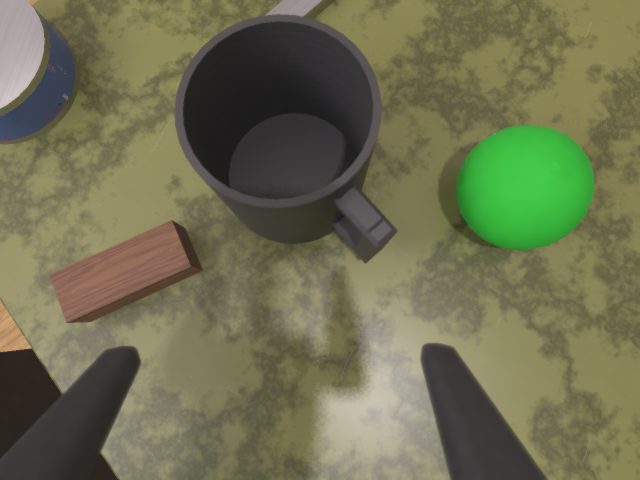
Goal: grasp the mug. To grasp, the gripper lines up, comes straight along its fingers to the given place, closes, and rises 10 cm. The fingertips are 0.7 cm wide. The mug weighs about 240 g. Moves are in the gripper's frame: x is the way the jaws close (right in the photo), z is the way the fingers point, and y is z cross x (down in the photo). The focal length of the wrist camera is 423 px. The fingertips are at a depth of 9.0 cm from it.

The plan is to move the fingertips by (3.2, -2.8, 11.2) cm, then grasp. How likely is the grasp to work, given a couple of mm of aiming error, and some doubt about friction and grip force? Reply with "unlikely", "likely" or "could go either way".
could go either way
